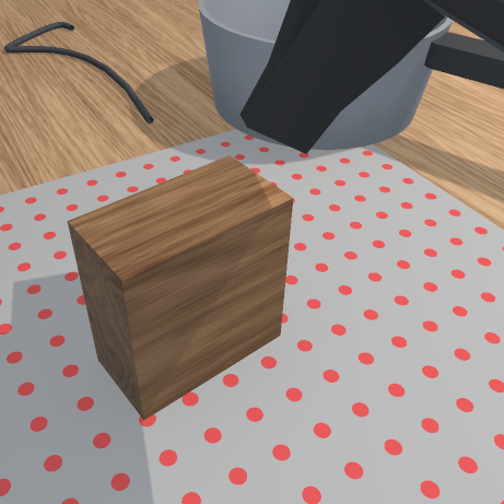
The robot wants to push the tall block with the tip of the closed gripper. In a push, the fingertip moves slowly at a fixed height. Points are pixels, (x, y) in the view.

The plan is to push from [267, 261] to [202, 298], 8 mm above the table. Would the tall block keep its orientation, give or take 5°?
No.
